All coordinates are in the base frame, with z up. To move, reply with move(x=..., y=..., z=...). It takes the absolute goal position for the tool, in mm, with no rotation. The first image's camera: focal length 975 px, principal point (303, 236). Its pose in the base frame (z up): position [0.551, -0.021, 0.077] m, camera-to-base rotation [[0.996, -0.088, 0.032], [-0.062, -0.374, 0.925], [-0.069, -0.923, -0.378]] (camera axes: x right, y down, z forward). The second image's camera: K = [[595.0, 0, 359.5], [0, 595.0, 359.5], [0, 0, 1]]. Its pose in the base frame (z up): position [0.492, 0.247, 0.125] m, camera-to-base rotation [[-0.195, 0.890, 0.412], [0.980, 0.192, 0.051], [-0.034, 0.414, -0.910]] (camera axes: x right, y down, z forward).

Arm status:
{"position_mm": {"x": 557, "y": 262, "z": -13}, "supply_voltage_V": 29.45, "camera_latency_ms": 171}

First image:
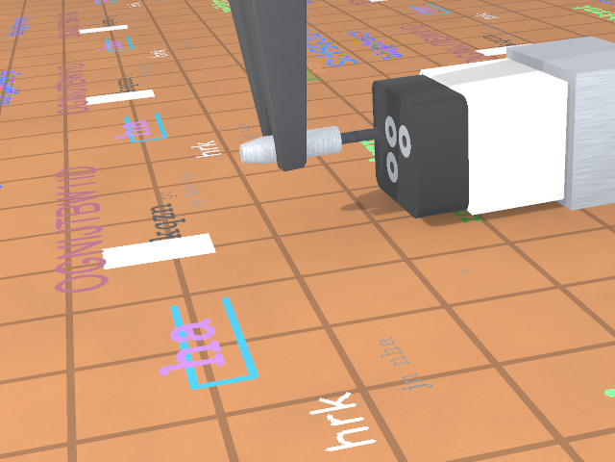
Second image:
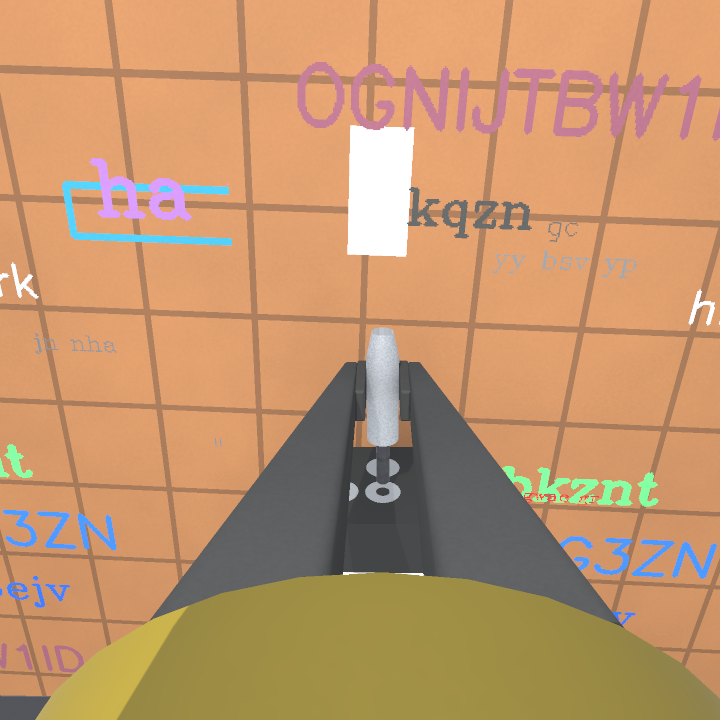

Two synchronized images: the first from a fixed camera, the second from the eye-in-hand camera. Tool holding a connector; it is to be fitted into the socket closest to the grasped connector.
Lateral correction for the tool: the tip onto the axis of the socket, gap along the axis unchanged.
move(x=557, y=262, z=-13)
